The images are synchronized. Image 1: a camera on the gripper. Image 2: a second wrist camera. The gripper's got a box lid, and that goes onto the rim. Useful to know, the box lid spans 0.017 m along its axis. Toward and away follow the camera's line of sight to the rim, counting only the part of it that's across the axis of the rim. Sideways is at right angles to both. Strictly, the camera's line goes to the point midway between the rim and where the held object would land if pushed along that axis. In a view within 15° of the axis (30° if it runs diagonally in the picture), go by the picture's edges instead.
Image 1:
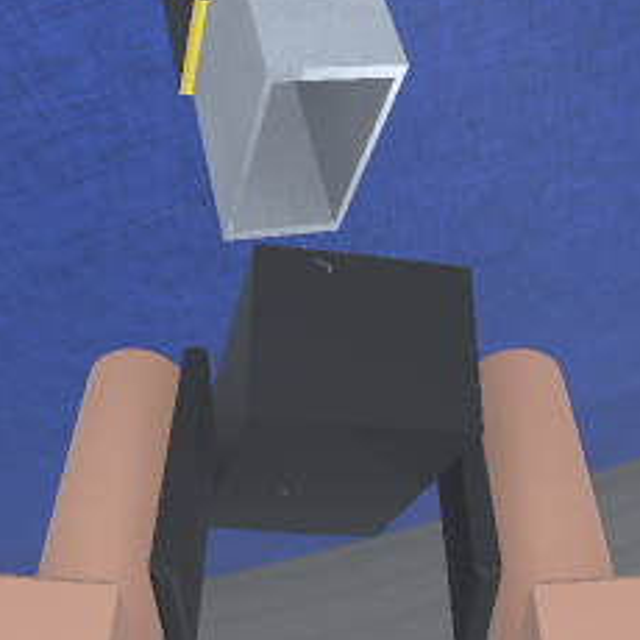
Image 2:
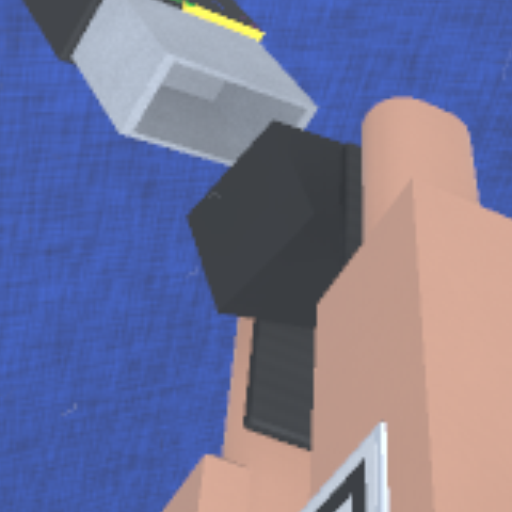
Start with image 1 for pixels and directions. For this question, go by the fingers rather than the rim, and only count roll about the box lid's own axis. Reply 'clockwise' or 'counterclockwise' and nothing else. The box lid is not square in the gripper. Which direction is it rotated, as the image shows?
clockwise

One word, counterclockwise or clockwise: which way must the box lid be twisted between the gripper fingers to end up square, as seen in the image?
counterclockwise

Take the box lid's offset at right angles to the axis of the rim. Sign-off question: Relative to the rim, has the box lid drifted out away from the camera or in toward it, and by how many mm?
Out away from the camera, 9.7 mm

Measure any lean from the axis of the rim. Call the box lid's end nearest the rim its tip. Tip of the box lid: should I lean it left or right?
Left.

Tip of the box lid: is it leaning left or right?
Right.

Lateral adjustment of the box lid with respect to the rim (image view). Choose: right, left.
Right

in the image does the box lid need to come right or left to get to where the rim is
right

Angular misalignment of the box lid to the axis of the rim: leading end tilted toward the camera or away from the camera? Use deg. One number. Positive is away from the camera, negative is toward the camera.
5

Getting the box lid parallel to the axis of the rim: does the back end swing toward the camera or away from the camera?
away

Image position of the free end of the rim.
(307, 160)

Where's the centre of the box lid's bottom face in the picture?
(323, 339)

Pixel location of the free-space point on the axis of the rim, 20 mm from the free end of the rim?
(354, 331)

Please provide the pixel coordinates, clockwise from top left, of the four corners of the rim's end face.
(267, 69), (408, 64), (337, 230), (223, 240)

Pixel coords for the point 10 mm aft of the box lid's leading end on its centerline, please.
(322, 427)

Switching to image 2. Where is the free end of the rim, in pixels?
(223, 120)

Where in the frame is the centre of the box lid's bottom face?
(322, 194)

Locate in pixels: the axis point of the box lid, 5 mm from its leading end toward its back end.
(334, 221)

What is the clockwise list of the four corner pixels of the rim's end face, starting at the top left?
(166, 53), (318, 107), (272, 178), (119, 133)

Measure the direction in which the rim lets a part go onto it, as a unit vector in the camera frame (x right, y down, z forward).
[-0.45, -0.51, 0.74]

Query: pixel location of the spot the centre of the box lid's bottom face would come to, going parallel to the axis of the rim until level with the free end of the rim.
(274, 135)

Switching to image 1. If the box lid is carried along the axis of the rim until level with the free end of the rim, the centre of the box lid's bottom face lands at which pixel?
(290, 213)
